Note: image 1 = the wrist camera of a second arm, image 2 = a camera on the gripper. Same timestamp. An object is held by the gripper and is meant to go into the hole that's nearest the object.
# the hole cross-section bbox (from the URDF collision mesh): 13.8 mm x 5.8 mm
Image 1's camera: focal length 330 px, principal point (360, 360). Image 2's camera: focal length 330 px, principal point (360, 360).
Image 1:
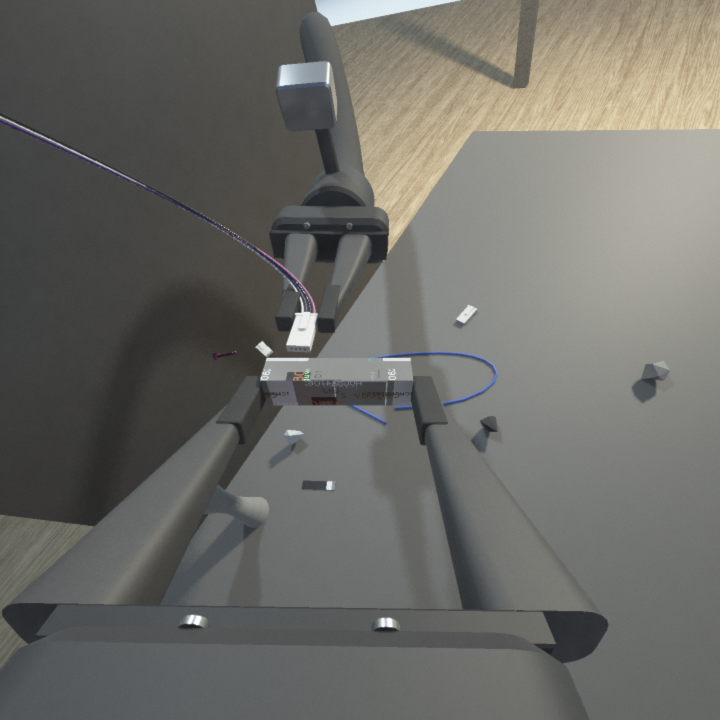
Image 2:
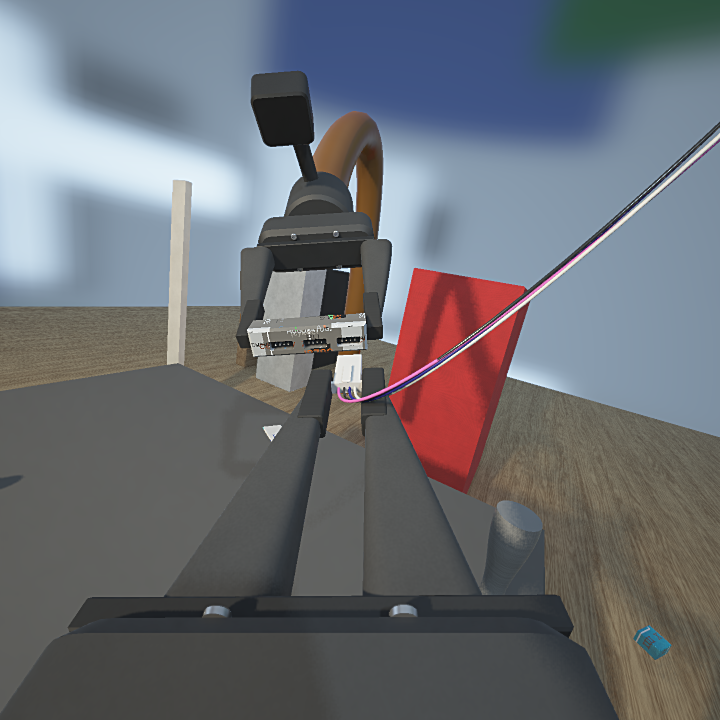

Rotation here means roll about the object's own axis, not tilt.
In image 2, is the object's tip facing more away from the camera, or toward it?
Away
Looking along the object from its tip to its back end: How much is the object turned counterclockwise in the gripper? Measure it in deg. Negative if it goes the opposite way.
-0.6
